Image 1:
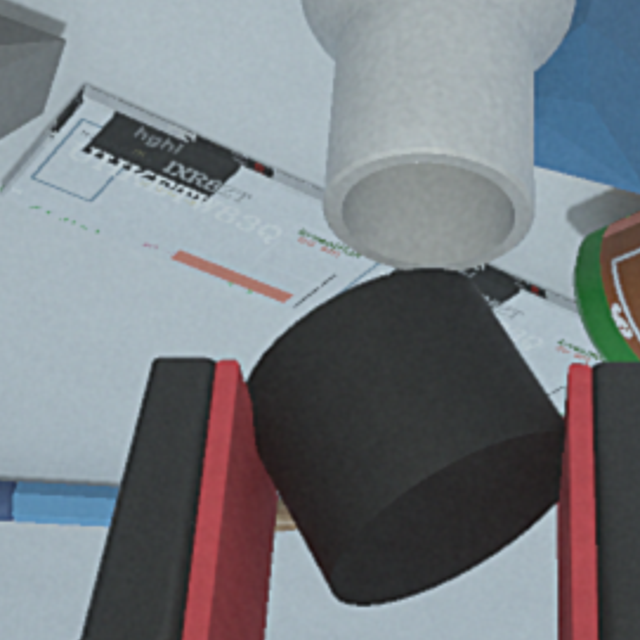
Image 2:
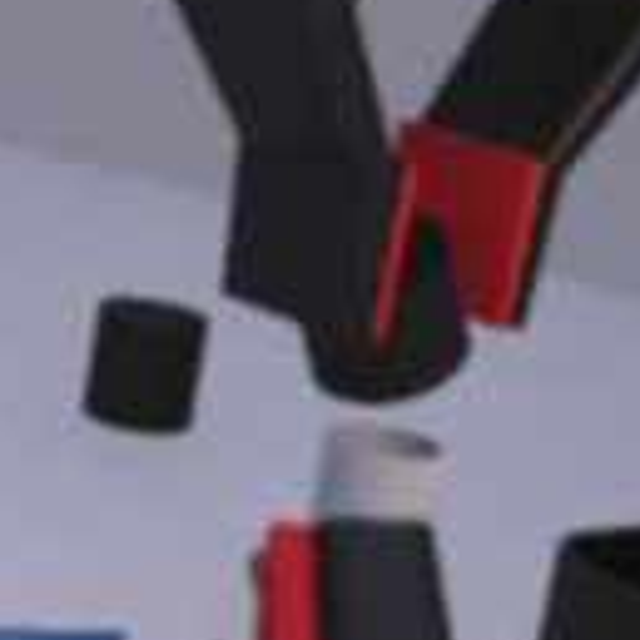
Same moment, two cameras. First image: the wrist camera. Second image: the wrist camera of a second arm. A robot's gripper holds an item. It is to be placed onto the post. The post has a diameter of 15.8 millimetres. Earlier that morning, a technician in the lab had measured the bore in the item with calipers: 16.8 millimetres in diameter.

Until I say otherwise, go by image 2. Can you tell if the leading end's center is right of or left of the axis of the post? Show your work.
Leading end at [389, 357], post at [388, 441]
Gap along the axis ≈ 8.6 mm
Pushed straight on, it lands at [376, 422]
Its miss has a component of 14.9 px left
Scale that way ≈ 8.11 px/mm
Offset = 14.9 / 8.11 = 1.8 mm
Answer: Left

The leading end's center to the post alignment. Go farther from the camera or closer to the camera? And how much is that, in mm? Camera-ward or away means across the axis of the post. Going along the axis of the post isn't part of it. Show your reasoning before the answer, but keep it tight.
Image 2: leading end at [389, 357], post at [388, 441]
Image 1: leading end at [361, 357], post at [428, 216]
Let g be the gap along the axis, d the offset away from image 2's camera, and s the offset to the right in image 2
s ≈ -1.8 mm
In image 2 it looks 10.3 mm out along the axis: 0.97 g + 0.26 d = 10.3
In image 1 it looks -4.6 mm across the axis (right is positive): -0.75 d - 0.66 s = -4.6
Solving: g = 8.5 mm, d = 7.7 mm
Answer: Closer, 7.7 mm

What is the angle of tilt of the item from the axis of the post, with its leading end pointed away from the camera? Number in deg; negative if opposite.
24

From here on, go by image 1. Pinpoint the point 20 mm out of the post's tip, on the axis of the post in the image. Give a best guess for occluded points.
[418, 458]

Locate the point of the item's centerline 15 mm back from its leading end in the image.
[457, 518]

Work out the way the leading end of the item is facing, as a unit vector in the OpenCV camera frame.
[-0.49, -0.75, 0.44]

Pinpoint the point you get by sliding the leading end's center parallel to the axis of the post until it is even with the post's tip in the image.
[367, 261]

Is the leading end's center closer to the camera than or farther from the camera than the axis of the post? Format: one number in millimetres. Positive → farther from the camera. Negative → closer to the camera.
6.6

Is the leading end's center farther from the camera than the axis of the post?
Yes
